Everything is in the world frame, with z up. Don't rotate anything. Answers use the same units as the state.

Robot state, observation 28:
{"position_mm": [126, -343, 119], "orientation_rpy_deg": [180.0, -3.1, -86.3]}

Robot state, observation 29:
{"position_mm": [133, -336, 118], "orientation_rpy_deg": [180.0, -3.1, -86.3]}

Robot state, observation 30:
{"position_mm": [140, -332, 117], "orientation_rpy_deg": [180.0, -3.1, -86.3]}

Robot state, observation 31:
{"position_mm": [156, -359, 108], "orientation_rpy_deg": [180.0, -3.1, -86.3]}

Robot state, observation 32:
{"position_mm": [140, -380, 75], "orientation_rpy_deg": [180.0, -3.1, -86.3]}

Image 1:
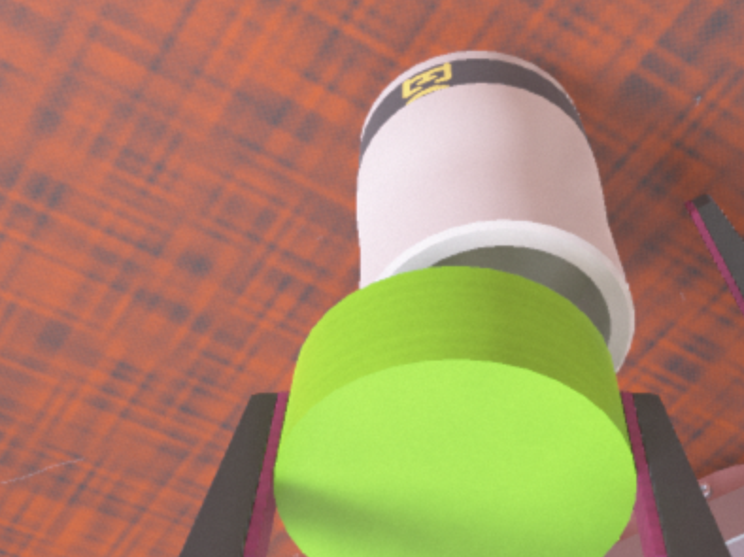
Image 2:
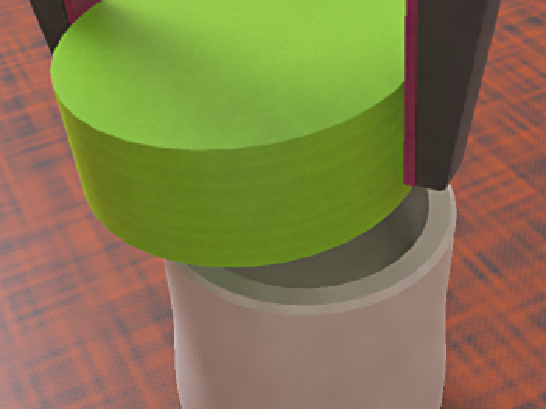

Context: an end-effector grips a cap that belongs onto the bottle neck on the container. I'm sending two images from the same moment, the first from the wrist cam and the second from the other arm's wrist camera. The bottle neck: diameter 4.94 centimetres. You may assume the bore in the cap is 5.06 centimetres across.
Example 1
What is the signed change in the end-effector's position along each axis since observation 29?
[7, -44, -43]

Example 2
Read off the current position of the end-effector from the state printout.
[140, -380, 75]
